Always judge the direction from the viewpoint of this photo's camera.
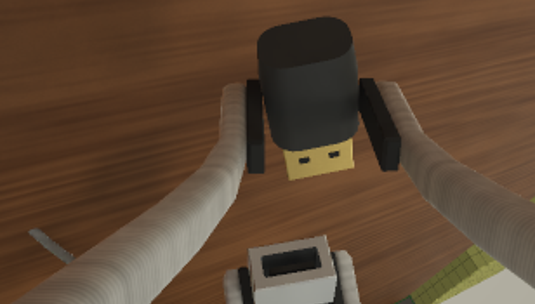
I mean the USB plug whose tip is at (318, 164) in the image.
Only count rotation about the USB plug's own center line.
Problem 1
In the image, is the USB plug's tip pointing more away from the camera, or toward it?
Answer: Away

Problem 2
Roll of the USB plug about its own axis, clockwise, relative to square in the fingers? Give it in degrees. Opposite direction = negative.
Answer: -7
